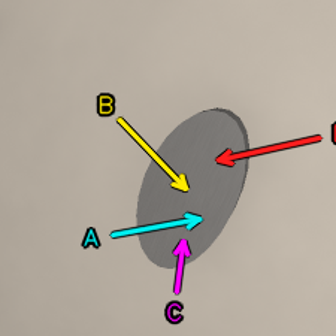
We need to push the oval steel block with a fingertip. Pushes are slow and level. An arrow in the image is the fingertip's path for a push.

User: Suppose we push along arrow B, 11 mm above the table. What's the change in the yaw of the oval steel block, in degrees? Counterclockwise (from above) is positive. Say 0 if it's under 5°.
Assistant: 0
